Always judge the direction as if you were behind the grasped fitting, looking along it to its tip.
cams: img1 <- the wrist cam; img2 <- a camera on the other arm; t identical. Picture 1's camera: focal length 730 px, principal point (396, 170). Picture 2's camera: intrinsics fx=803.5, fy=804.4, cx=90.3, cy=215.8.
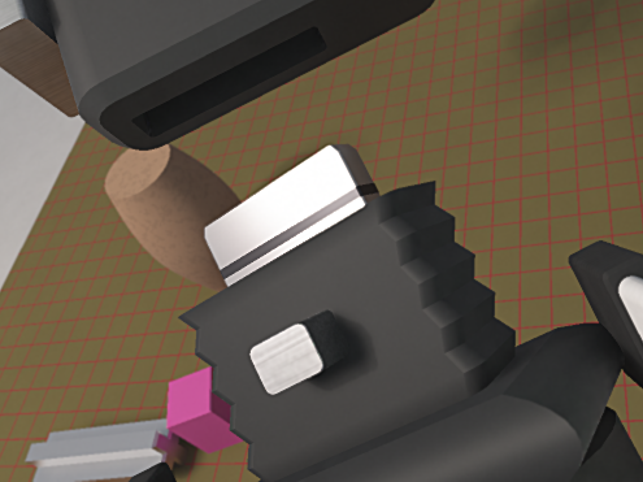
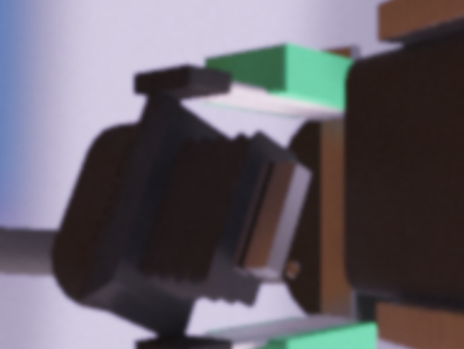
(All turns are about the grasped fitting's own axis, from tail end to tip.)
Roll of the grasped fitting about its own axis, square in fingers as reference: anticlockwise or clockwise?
anticlockwise

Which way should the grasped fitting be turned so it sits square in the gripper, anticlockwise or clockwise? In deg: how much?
23° clockwise
